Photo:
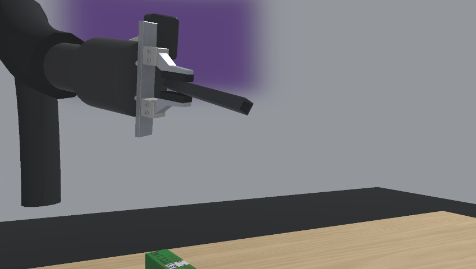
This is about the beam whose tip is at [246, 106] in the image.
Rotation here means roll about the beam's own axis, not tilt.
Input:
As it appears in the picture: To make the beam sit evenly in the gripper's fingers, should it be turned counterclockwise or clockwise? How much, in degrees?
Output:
27 deg counterclockwise
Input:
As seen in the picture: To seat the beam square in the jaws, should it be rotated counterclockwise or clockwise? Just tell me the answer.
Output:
Counterclockwise
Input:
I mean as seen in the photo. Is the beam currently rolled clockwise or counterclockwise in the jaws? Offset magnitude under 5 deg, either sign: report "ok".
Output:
Clockwise
